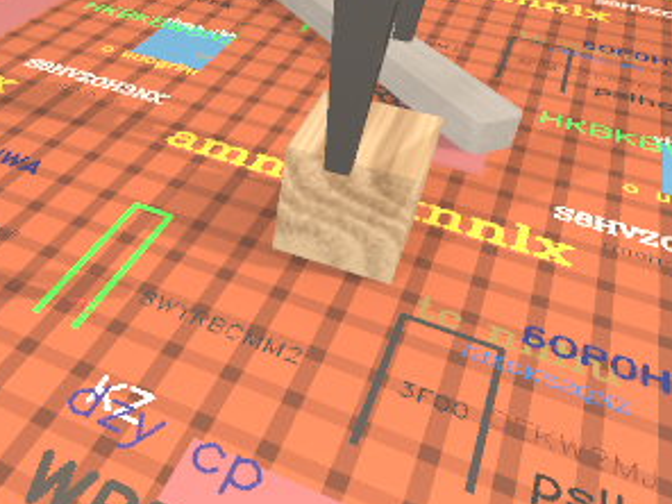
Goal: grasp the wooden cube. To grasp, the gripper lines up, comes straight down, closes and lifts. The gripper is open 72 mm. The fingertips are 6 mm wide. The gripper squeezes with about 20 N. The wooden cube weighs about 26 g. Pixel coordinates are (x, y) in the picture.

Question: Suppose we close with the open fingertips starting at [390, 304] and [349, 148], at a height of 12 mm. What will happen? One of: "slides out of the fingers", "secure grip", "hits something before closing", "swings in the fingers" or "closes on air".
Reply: secure grip
